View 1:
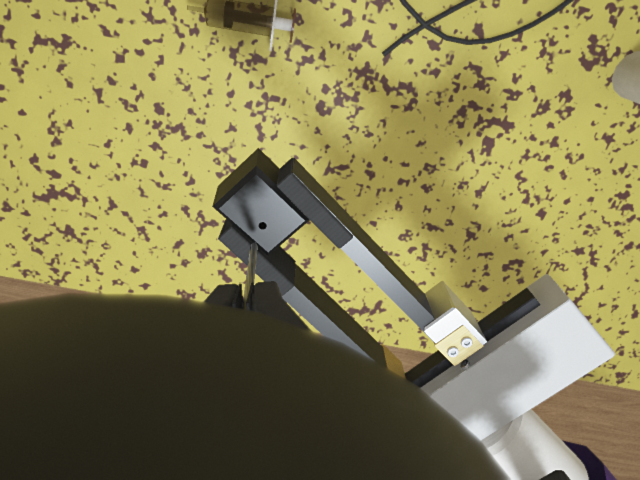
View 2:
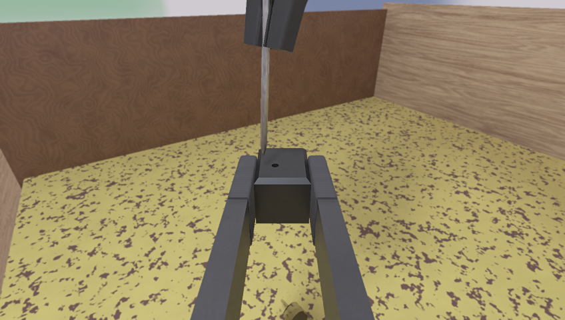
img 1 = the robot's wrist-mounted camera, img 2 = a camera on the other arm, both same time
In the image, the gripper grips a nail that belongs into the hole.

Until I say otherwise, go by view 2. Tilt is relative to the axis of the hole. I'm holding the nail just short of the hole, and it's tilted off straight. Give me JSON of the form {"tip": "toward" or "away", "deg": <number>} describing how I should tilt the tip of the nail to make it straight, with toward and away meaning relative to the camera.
{"tip": "away", "deg": 3}

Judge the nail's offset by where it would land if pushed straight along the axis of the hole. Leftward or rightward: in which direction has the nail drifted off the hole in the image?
Leftward

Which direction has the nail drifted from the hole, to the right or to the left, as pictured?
It has drifted to the left.

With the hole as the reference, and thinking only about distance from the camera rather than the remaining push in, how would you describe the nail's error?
Closer to the camera than the target

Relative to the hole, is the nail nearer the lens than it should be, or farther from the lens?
Nearer

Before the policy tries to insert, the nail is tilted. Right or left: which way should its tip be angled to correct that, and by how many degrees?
Right, 3 degrees

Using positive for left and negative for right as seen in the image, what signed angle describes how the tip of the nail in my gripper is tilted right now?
3°

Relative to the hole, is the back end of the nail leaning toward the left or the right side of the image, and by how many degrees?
Toward the right side, 3 degrees
